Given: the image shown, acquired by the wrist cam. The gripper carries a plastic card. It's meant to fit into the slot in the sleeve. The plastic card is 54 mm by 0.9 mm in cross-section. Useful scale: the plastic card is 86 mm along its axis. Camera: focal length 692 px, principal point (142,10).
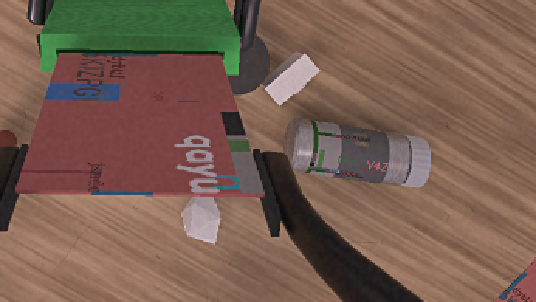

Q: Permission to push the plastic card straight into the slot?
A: Yes. It's lined up and straight, so guide it straight in.

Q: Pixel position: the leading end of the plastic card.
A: (140,54)

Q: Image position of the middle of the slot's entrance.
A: (140,54)

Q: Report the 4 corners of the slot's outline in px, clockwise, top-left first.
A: (56,48), (224,51), (223,60), (56,57)

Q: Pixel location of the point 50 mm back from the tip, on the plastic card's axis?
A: (140,120)

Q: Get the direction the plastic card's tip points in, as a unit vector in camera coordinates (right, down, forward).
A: [0.00, -0.29, 0.96]

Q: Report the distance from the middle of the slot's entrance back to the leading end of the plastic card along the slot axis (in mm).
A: 0.3 mm

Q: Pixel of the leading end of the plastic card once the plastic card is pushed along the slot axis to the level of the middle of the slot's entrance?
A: (140,54)
